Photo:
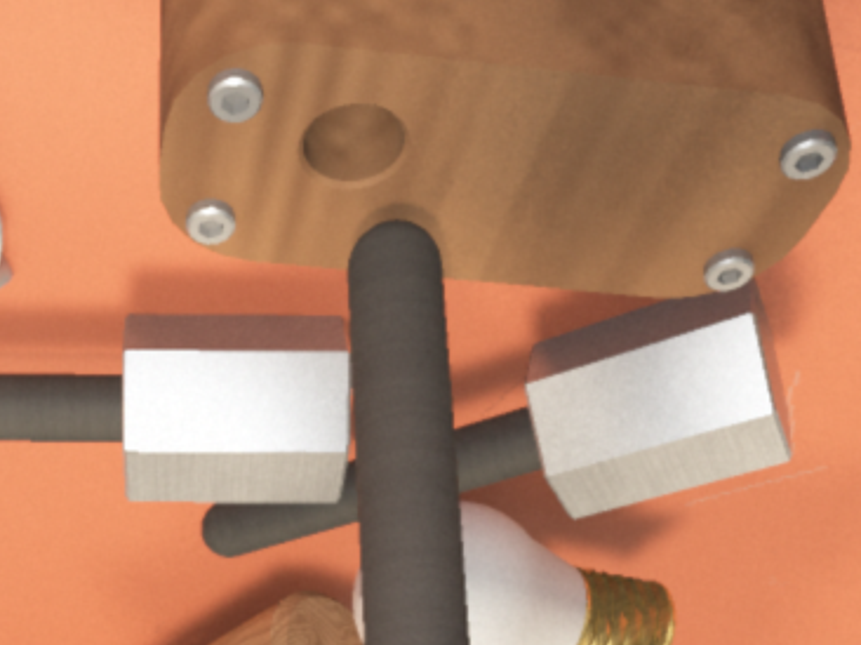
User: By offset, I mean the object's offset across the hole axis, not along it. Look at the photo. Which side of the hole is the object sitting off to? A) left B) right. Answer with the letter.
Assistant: B

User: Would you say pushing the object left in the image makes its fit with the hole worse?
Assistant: No

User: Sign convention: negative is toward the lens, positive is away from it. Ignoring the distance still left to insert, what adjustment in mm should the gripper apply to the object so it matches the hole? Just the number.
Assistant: -7.6

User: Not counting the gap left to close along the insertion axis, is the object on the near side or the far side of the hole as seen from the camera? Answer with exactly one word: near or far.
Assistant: far
